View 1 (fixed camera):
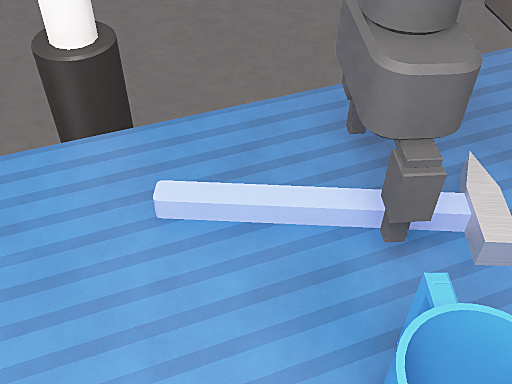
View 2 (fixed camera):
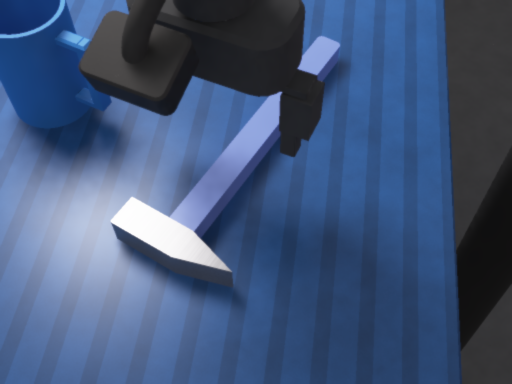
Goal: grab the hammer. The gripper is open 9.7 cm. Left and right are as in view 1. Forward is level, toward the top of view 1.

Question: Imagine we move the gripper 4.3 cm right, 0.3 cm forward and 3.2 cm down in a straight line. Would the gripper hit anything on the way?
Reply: No.
